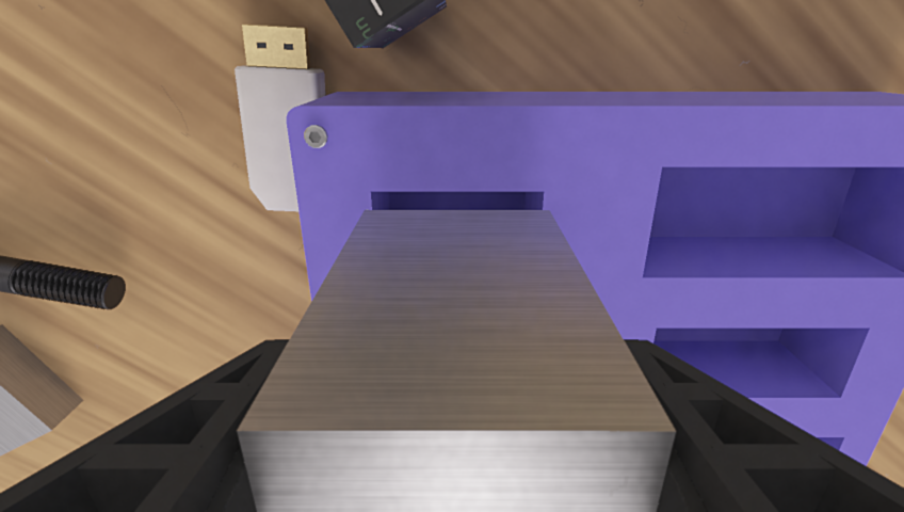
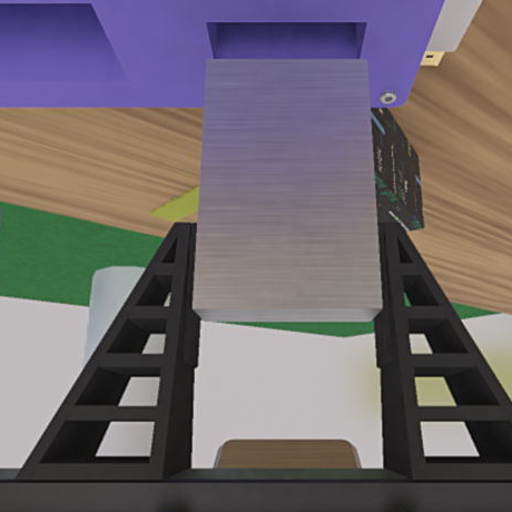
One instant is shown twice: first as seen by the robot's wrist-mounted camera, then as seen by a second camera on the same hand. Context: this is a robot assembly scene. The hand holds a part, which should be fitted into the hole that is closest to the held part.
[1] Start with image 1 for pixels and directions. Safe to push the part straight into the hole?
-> Yes. It's lined up and straight, so guide it straight in.
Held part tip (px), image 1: (456, 243)
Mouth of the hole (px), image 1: (457, 225)
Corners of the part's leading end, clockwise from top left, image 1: (364, 209), (549, 209), (544, 275), (369, 275)
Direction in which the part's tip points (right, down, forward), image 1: [0.00, -0.40, 0.92]
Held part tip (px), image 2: (287, 79)
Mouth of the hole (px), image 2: (286, 46)
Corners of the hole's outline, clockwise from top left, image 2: (205, 22), (367, 22), (358, 67), (215, 67)
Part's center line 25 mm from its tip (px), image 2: (287, 180)
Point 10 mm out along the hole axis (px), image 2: (286, 82)
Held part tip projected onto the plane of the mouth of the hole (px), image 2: (287, 45)
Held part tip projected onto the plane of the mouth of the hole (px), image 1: (456, 226)
